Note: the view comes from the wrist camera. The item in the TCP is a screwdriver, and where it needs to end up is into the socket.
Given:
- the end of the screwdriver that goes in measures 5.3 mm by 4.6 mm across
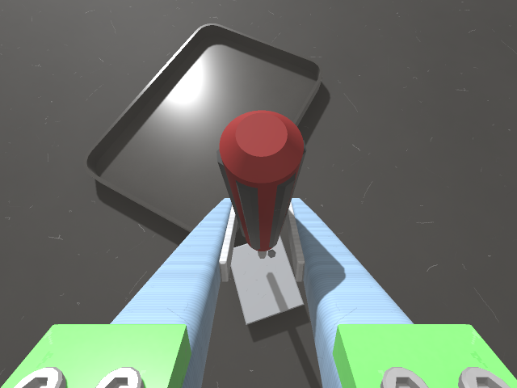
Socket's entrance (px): (271, 253)
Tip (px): (262, 255)
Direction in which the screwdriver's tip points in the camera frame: [0.00, 0.37, 0.93]
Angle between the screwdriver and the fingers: 47 degrees
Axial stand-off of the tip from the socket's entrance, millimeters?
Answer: Unclear from nearly end-on: about 4 to 22 mm. A look from the side would help.
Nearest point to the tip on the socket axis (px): (272, 251)
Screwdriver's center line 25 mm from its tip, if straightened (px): (262, 248)
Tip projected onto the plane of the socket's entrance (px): (262, 256)
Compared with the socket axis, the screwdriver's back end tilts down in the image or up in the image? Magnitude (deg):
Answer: 0 degrees
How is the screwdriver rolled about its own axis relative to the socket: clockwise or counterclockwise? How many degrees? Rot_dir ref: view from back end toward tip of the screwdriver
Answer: Can't tell exactly from this view: probably between 21 degrees clockwise and 9 degrees counterclockwise. I'd look again from closer, or from another side.
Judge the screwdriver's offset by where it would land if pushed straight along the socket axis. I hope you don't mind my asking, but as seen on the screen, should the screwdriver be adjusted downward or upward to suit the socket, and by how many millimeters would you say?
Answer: Upward, 2.1 mm
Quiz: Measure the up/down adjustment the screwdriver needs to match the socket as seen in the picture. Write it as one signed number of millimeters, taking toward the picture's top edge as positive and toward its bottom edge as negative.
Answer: +2.1 mm
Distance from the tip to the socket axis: 6.7 mm
